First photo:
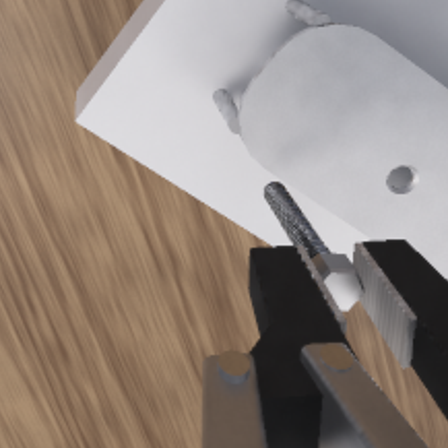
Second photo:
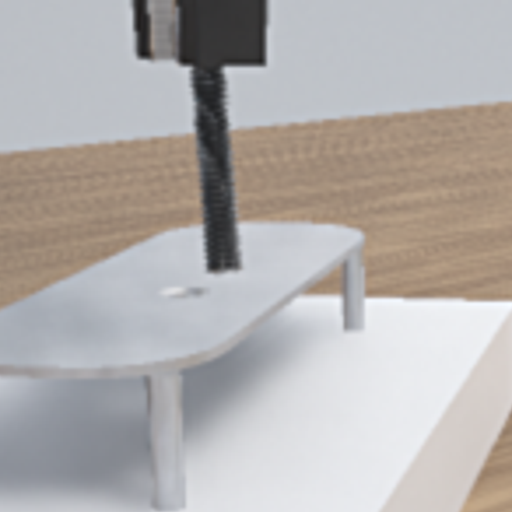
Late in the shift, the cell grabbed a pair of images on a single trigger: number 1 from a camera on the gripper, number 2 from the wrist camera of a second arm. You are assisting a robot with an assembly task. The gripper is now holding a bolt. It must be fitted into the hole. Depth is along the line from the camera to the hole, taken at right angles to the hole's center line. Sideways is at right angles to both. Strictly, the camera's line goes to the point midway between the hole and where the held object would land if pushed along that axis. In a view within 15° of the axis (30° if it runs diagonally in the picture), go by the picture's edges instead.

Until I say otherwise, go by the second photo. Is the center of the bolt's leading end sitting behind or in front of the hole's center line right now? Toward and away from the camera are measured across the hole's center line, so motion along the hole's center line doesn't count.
in front

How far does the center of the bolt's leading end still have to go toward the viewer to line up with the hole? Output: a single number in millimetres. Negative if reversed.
-39.3

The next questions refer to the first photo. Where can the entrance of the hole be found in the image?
(402, 179)

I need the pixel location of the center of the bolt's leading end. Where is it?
(273, 191)

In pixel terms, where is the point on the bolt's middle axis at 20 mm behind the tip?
(303, 236)

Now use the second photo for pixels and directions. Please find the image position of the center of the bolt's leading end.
(224, 270)

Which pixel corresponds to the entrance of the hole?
(184, 292)

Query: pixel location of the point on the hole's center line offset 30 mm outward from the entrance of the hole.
(176, 125)

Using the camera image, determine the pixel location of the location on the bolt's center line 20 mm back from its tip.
(213, 141)

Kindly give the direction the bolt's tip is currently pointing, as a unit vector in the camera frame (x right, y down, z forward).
[0.05, 0.97, 0.23]

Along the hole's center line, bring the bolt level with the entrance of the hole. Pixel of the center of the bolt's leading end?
(227, 342)

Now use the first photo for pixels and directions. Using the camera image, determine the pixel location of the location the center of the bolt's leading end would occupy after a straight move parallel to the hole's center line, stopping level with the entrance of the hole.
(260, 168)
